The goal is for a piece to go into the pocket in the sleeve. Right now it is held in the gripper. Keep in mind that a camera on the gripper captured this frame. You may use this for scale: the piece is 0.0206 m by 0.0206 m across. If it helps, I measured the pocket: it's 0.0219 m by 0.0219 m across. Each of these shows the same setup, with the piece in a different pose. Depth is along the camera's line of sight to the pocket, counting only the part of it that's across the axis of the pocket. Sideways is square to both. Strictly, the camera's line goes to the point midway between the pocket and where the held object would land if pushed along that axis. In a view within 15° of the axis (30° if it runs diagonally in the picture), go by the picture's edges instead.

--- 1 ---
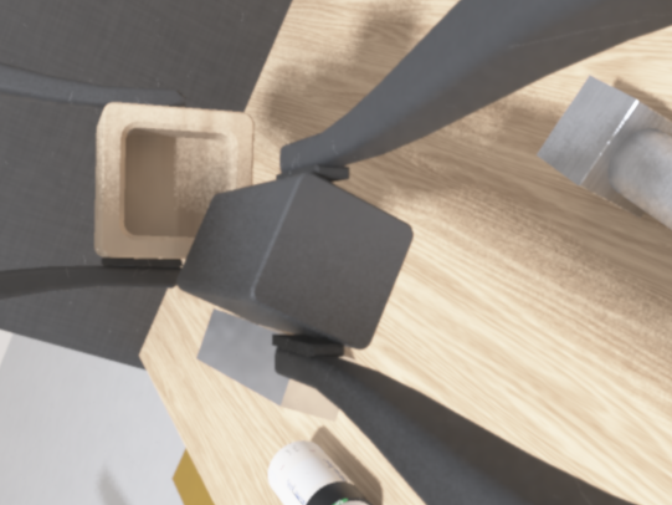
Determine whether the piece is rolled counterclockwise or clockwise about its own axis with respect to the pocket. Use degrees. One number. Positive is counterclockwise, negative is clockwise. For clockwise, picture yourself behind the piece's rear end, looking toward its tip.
-23

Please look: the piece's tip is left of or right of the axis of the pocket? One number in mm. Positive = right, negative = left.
10.4

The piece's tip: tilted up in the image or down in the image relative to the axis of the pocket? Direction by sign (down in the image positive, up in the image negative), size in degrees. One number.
0
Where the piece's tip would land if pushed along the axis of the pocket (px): x=229, y=259
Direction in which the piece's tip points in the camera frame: [-0.37, -0.04, 0.93]

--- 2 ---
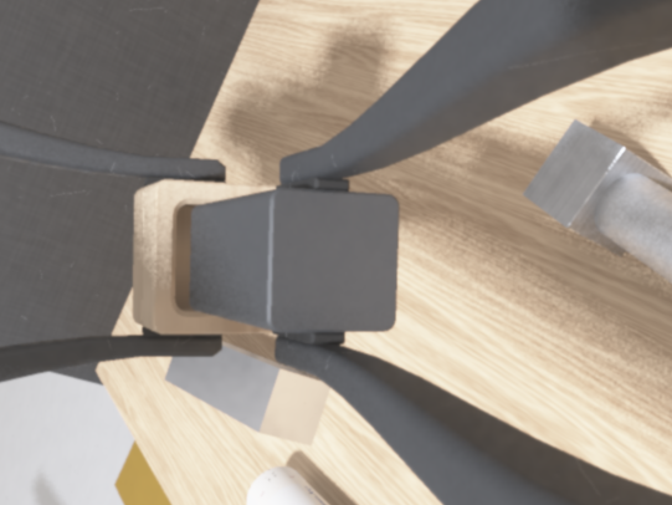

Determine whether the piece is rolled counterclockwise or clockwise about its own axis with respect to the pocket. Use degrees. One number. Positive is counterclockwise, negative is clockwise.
0

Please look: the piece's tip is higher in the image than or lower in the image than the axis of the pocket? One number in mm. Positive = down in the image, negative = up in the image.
0.0

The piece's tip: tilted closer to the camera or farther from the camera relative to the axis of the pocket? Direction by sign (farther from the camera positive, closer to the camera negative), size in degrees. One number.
0
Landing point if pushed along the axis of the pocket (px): x=229, y=258
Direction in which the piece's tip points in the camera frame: [-0.37, -0.04, 0.93]

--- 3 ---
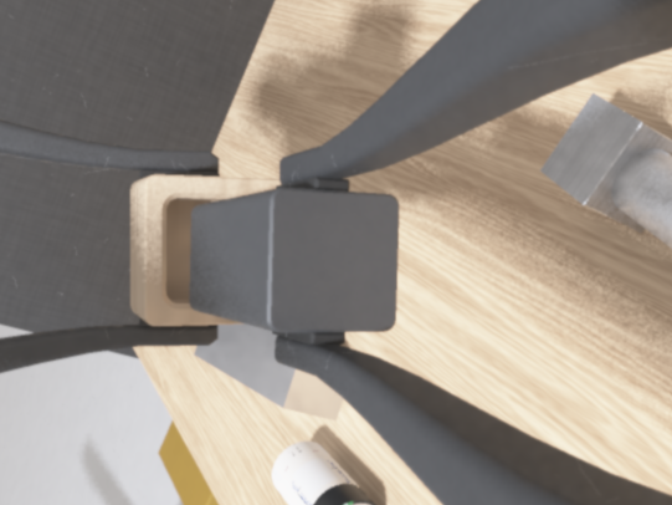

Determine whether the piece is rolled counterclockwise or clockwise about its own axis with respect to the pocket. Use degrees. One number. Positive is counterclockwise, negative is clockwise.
-1

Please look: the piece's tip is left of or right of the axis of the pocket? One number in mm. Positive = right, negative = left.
1.7

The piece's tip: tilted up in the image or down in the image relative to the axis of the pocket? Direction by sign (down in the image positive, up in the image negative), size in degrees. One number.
2
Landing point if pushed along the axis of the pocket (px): x=227, y=256
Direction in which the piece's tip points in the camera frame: [-0.37, -0.04, 0.93]

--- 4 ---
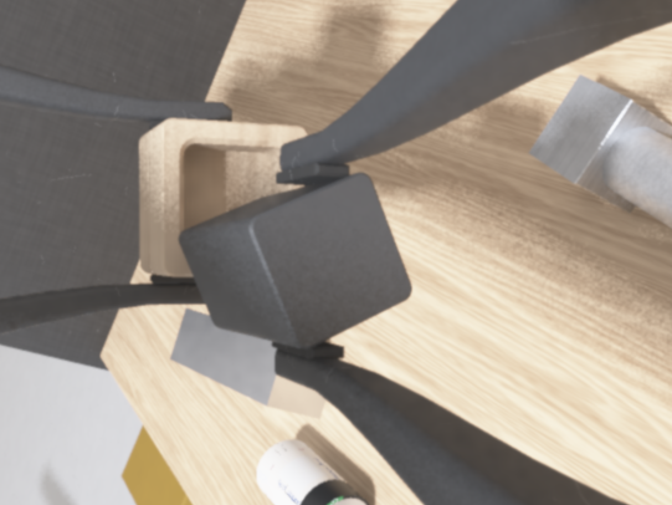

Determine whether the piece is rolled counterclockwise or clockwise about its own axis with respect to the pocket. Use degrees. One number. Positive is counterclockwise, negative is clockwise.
23

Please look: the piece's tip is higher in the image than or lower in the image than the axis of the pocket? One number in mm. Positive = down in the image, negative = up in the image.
12.5

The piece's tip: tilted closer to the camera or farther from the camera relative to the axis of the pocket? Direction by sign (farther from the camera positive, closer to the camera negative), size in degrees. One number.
1
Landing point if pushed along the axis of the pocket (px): x=235, y=262
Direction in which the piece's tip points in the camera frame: [-0.36, -0.02, 0.93]

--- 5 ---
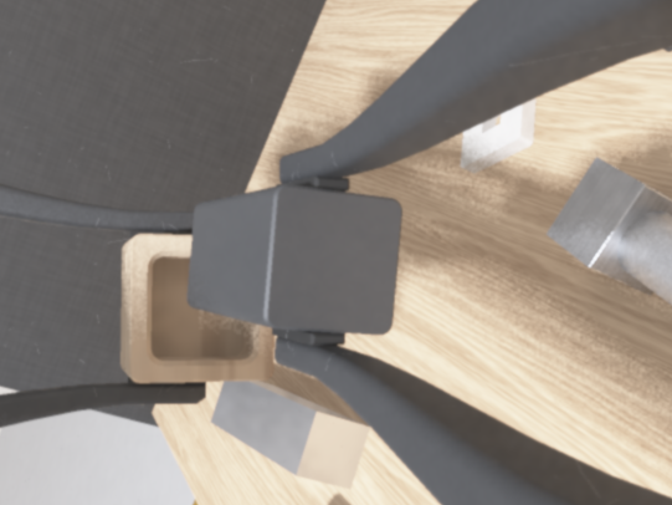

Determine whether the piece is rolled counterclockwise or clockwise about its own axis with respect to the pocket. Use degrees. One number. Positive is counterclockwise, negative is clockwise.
-4

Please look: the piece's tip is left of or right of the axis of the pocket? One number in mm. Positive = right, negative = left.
4.7

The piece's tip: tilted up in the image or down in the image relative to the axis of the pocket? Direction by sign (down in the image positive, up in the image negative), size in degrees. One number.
-3
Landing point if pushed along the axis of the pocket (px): x=226, y=262
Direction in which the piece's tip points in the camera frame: [-0.37, -0.04, 0.93]

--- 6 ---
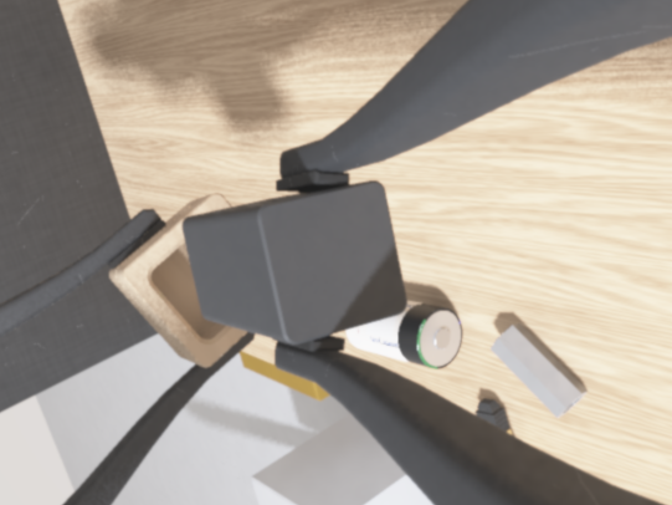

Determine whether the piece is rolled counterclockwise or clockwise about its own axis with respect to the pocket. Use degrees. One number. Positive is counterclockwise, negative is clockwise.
-27

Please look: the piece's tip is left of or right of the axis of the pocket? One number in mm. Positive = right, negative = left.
-3.6

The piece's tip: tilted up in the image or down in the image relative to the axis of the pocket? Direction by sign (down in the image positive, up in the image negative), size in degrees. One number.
-1
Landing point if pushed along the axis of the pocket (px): x=196, y=261
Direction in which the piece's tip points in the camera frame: [-0.37, -0.04, 0.93]

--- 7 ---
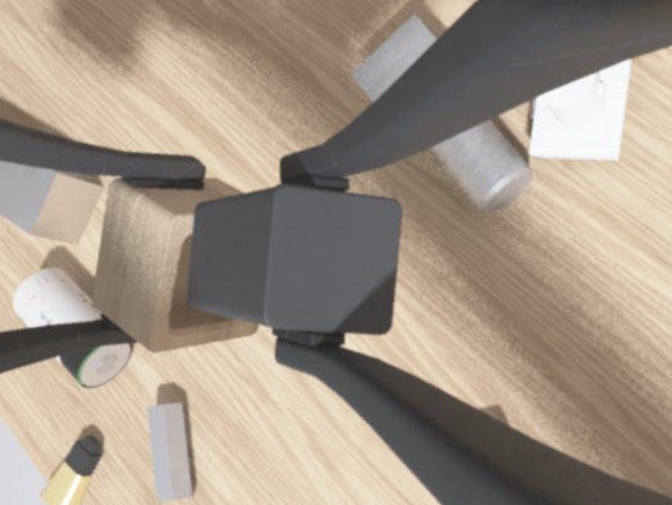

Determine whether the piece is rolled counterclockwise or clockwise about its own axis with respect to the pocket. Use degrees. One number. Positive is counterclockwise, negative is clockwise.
-4

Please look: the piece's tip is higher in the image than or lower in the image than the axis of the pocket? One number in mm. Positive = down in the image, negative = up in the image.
-6.1

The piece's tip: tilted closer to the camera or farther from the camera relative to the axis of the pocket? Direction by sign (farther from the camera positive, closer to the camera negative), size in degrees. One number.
32
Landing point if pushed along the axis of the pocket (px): x=205, y=237
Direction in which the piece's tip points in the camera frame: [-0.37, -0.04, 0.93]

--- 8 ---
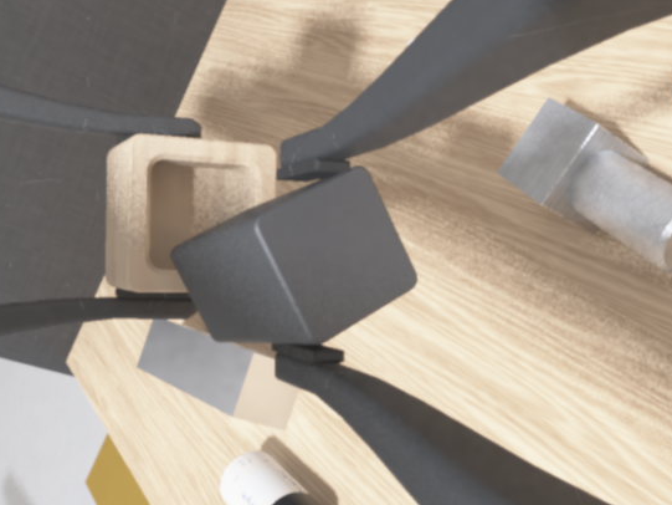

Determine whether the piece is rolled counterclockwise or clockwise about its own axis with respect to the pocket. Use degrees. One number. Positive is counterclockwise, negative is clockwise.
28

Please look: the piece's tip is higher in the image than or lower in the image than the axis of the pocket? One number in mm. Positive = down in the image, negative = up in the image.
11.7

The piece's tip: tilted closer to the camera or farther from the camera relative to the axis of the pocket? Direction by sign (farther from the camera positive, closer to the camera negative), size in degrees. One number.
-1
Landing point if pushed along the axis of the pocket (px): x=223, y=273
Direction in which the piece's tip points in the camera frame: [-0.40, 0.05, 0.91]
